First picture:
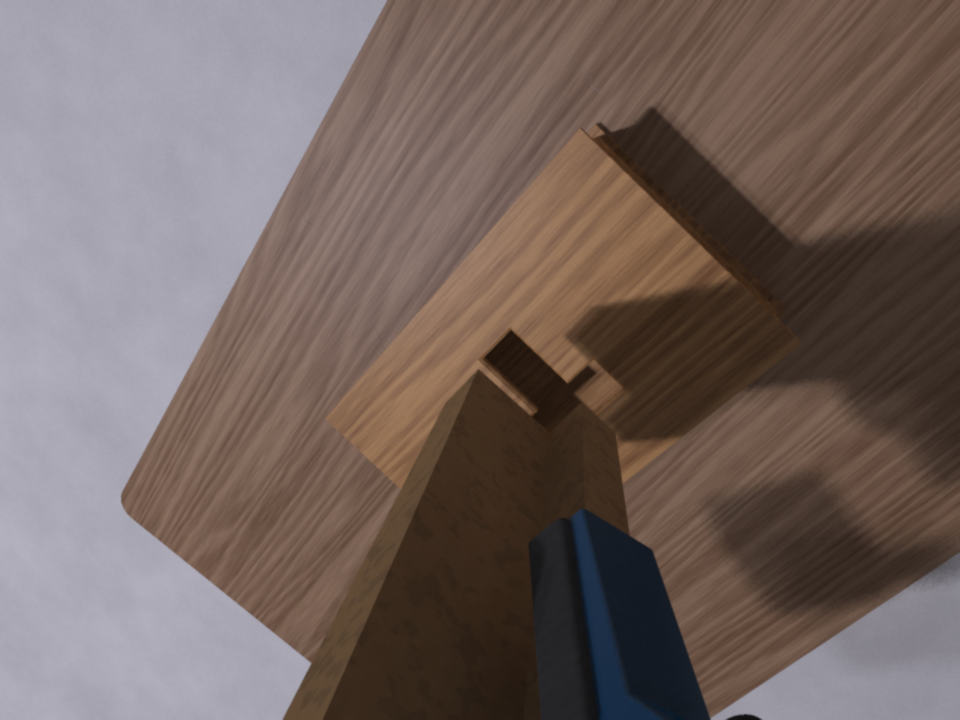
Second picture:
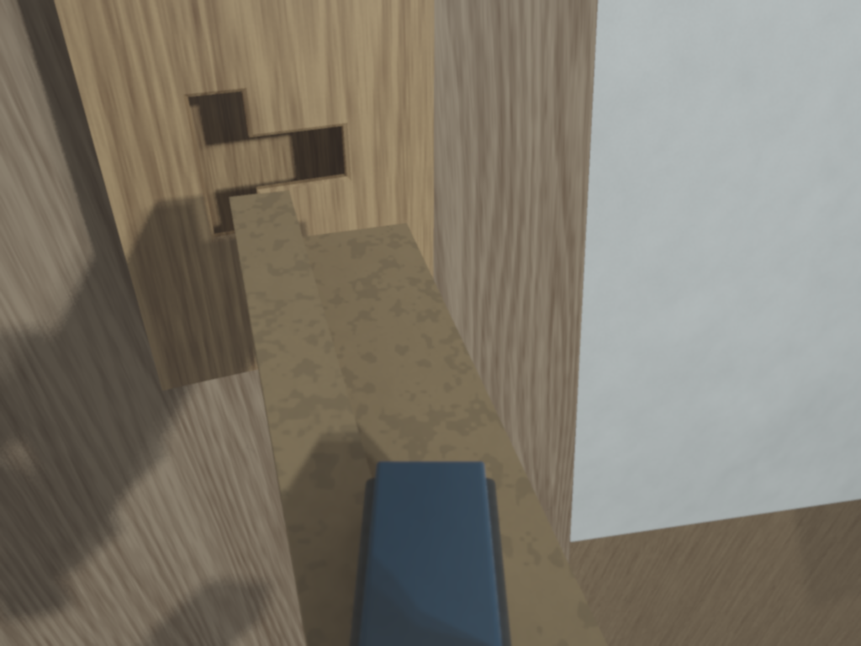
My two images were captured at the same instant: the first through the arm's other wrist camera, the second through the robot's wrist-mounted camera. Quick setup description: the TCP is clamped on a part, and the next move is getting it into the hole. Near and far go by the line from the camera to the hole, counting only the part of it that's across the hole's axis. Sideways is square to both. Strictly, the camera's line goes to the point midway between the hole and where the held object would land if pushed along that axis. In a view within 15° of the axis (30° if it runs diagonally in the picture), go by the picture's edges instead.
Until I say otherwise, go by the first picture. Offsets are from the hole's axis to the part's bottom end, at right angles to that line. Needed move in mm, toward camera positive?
-6 mm

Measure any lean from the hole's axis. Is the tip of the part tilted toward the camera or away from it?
away

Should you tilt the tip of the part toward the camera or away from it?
toward

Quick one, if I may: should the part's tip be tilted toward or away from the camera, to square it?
Toward

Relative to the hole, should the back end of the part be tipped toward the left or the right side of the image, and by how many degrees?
Toward the left side, 6 degrees

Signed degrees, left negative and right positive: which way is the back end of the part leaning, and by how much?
+6°
